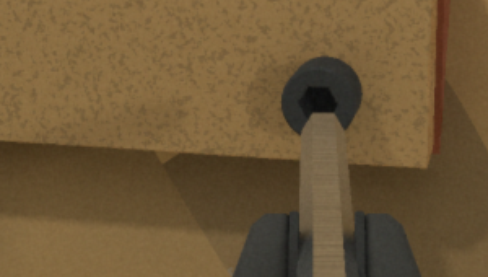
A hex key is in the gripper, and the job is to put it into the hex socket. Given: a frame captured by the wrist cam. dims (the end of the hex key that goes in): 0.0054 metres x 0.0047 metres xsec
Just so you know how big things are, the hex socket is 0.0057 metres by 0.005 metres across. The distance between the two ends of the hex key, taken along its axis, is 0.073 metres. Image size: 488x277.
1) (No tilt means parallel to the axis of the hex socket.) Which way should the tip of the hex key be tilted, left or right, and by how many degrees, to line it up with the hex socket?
Right, 10 degrees
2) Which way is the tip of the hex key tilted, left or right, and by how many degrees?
Left, 10 degrees
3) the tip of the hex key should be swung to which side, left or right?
right
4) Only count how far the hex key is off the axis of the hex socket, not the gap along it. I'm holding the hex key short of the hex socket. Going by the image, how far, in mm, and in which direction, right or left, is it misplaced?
4.5 mm, right
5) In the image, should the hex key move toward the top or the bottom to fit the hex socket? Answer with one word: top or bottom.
bottom
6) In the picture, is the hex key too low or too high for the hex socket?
It's too high in the picture.
